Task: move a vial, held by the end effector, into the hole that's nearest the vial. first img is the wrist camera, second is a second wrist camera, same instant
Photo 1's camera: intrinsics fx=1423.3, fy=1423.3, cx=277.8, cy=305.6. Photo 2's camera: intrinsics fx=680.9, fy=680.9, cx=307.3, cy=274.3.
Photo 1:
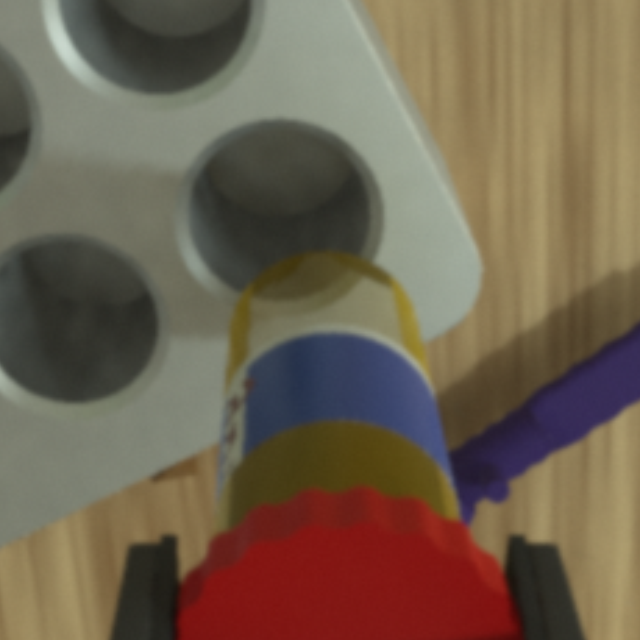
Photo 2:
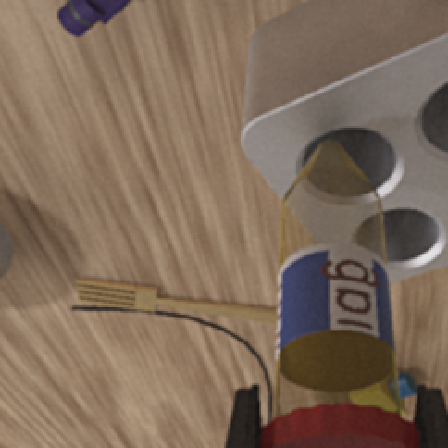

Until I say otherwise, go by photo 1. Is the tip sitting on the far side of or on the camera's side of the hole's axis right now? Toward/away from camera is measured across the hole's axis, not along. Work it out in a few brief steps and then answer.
Photo 1: tip at (319, 273), hole at (279, 220)
Photo 2: tip at (329, 148), hole at (349, 168)
Let g be the gap along the axis, d the offset away from photo 1's camera, and s the offset to the right in photo 1
s ≈ 6.0 mm
In photo 1 it looks 8.3 mm out along the axis: 0.33 g + 0.94 d - 0.04 s = 8.3
In photo 2 it looks -6.2 mm out along the axis: 0.69 g - 0.72 d - 0.03 s = -6.2
Solving: g = 0.6 mm, d = 8.9 mm
=> far side
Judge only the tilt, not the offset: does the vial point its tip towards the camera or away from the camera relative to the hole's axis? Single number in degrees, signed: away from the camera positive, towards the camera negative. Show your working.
If it were straight, the vial would be seen about 22° from end-on
It's seen about 23° from end-on
Its tail end leans 23 - 22 = 1° away from the camera, so its tip points towards the camera
=> -1
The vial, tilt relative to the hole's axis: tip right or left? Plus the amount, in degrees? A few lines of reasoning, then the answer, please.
Tip at (319, 273)
50 mm back along its center line: (329, 425)
If it were straight, that would be at (329, 417)
The difference has a component of 0.4 px left
At about 7.88 px/mm, that's 0.4 / 7.88 = 0.1 mm
Its tail end leans asin(0.1 / 50) = 0° that way
=> 0 degrees
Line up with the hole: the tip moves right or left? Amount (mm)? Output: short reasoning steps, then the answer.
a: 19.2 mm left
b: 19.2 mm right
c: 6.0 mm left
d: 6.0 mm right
Tip at (319, 273), hole at (279, 220)
Gap along the axis ≈ 0.5 mm
Pushed straight in, it lands at (319, 271)
Its miss has a component of 37.9 px right
Scale that way ≈ 6.32 px/mm
Offset = 37.9 / 6.32 = 6.0 mm
=> c
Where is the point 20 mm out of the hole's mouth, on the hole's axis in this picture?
(279, 267)
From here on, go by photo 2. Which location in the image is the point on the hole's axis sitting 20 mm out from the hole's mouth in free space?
(352, 217)
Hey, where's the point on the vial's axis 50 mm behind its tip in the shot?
(333, 281)
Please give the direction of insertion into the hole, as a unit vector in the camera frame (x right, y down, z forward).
[0.00, -0.79, 0.61]
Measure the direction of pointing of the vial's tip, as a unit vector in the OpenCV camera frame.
[0.00, -0.78, 0.63]
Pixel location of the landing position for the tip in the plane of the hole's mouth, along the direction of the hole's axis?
(329, 147)
